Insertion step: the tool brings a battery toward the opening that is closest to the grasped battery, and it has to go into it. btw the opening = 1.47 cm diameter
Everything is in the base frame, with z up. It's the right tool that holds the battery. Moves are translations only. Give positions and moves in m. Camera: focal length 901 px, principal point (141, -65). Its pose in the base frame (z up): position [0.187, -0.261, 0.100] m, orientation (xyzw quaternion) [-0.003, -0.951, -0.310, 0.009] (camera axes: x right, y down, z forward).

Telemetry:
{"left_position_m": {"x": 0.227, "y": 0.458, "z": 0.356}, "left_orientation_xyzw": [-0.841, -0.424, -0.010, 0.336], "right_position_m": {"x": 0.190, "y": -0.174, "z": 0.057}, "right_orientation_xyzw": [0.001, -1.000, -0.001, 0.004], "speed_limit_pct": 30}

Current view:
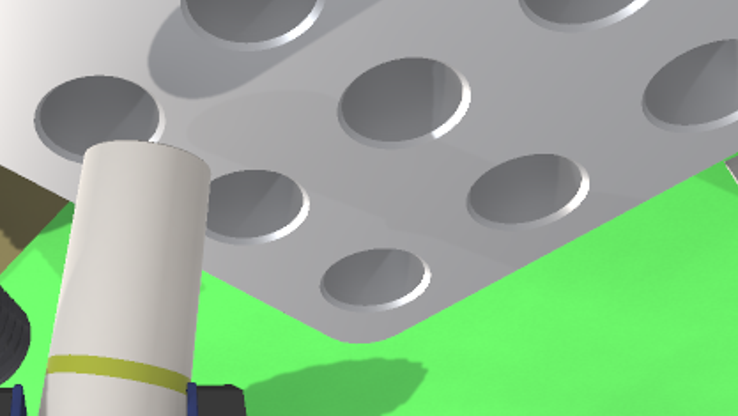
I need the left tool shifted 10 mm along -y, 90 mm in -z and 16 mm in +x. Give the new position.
{"x": 0.243, "y": 0.448, "z": 0.266}
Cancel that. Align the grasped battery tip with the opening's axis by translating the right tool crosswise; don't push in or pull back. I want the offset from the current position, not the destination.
{"x": 0.006, "y": 0.003, "z": 0.000}
